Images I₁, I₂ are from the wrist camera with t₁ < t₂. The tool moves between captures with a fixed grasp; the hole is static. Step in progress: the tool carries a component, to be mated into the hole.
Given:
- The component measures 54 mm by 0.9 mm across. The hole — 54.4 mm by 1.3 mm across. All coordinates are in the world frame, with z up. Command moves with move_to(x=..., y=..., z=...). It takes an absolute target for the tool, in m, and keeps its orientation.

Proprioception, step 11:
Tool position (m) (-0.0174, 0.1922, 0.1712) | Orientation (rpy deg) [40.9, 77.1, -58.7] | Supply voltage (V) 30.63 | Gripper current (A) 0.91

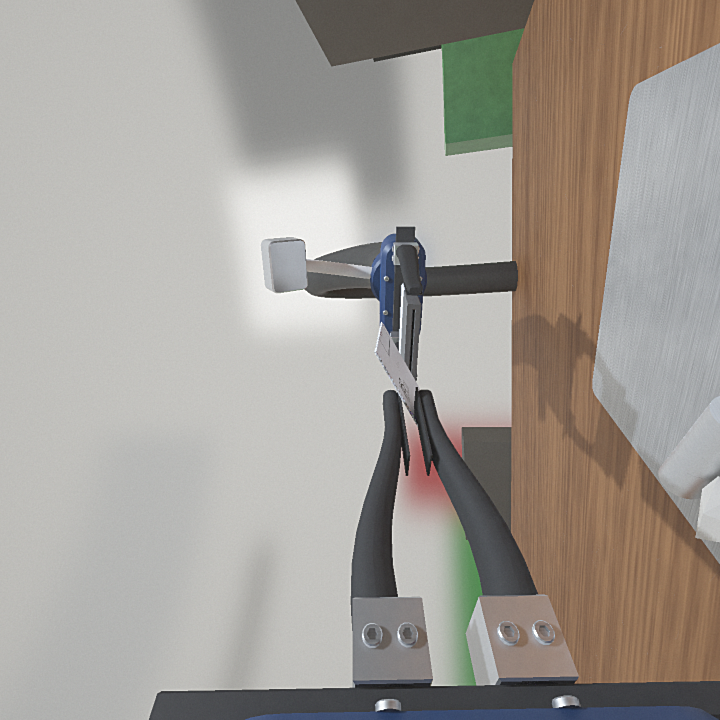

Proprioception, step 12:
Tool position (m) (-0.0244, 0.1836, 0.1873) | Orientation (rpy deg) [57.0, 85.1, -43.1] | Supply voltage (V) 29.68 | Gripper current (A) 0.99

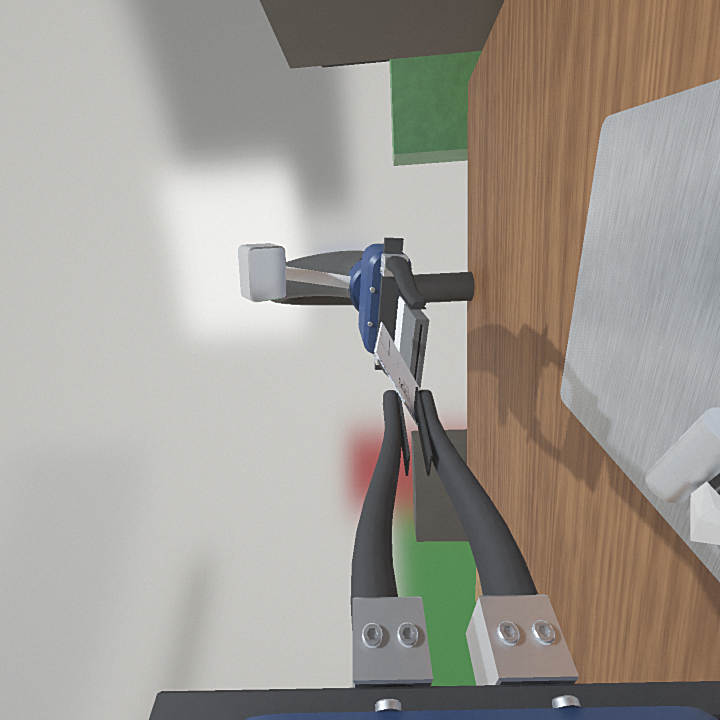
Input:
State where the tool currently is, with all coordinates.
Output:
(-0.0244, 0.1836, 0.1873)
